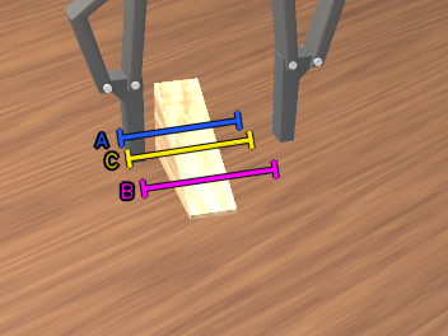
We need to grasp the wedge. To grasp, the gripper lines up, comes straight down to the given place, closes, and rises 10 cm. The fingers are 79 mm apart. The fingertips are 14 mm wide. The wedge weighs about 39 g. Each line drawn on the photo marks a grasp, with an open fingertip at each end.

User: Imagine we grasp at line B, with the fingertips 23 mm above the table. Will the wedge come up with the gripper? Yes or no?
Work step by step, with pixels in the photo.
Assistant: Open fingertips: (143, 188) and (275, 169)
Way in: clear.
Between the pads: nothing. They close 15 mm short of it.
Answer: No
